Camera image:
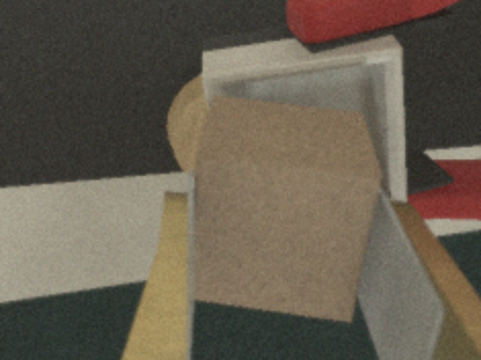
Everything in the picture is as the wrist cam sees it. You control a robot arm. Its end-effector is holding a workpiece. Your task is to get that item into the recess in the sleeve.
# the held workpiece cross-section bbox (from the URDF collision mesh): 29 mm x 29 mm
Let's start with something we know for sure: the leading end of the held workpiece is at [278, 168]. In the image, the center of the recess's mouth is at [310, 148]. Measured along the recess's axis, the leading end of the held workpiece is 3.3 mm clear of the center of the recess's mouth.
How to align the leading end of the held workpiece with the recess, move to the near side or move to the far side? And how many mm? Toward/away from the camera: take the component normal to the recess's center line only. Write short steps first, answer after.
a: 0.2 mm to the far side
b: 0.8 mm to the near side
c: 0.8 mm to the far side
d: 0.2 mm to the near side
Leading end at [278, 168], recess at [310, 148]
Gap along the axis ≈ 3.3 mm
Pushed straight in, it lands at [276, 159]
Its miss has a component of 3.3 px to the far side
Scale that way ≈ 4.1 px/mm
Offset = 3.3 / 4.1 = 0.8 mm
Final answer: b
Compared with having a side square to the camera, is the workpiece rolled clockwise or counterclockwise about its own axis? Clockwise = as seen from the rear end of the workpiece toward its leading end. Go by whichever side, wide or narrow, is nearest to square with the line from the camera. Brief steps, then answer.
Across its leading end, its midline runs from [210, 159] to [347, 176]
Square to the camera, that would run from [210, 165] to [348, 170]
So it's rolled about 6° clockwise
Final answer: Clockwise
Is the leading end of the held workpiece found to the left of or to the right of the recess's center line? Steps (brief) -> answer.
Leading end at [278, 168], recess at [310, 148]
Gap along the axis ≈ 3.3 mm
Pushed straight in, it lands at [276, 159]
Its miss has a component of 35.2 px left
Scale that way ≈ 4.83 px/mm
Offset = 35.2 / 4.83 = 7.3 mm
Final answer: Left
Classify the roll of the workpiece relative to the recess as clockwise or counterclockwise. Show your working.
Across its leading end, its midline runs from [210, 159] to [347, 176]
Matched to the recess, that would run from [211, 173] to [348, 162]
So it's rolled about 14° clockwise
Final answer: Clockwise
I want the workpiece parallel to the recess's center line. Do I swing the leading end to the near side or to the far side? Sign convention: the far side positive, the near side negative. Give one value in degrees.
-6
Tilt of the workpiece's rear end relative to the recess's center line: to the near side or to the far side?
Near side
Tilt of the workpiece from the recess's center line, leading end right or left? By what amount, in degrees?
5° right
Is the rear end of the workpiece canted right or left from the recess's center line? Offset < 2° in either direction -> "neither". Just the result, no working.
Left
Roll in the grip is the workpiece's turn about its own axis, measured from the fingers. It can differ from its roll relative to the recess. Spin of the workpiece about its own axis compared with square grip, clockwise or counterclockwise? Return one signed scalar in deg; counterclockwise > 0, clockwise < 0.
-1
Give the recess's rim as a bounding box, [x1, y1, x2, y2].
[220, 65, 392, 222]
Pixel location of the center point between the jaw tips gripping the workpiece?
[276, 226]
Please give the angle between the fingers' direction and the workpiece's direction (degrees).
8
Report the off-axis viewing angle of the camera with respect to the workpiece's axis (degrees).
28
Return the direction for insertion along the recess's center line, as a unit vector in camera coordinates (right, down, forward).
[0.01, -0.42, 0.91]
